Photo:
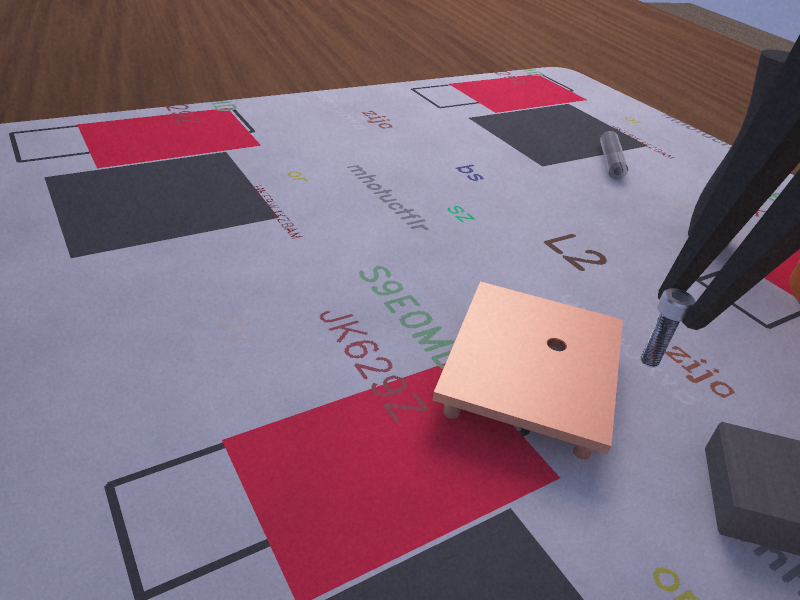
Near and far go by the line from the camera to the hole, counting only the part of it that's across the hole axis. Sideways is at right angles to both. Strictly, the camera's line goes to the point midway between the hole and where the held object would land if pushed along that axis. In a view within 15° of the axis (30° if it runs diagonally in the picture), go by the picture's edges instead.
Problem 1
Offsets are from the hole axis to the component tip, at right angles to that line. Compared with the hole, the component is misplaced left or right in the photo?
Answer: Right

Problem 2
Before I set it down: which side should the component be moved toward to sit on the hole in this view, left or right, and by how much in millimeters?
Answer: Left, 25.2 millimeters

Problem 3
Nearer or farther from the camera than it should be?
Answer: nearer

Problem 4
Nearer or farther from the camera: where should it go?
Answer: farther

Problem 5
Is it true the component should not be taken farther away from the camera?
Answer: No
